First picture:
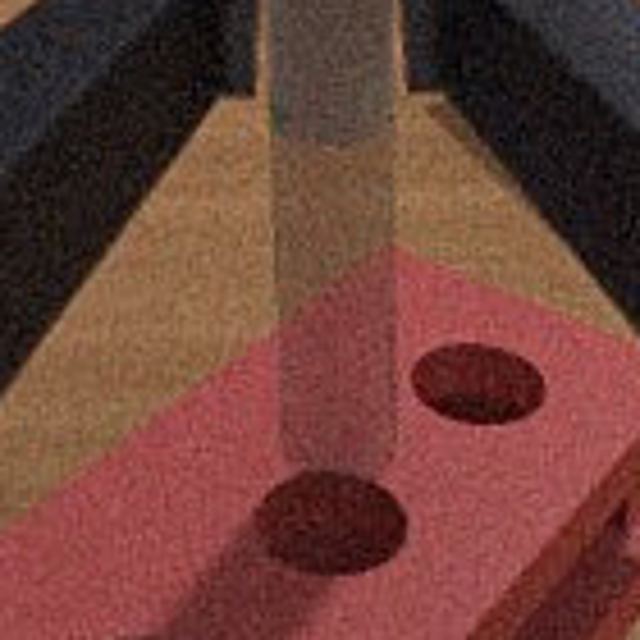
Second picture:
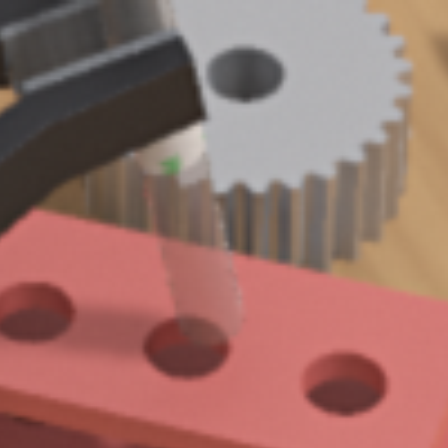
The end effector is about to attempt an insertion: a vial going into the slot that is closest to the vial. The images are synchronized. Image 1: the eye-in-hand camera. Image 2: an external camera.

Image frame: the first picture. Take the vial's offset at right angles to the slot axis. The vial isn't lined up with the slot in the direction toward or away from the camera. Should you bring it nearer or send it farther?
Nearer
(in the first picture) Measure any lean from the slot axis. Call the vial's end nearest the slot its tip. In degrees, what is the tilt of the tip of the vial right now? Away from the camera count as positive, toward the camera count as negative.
+10°
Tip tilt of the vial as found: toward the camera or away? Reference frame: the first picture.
As found, the tip is tilted 10° away from the camera.
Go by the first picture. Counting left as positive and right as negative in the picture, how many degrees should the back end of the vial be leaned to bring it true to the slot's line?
-3°
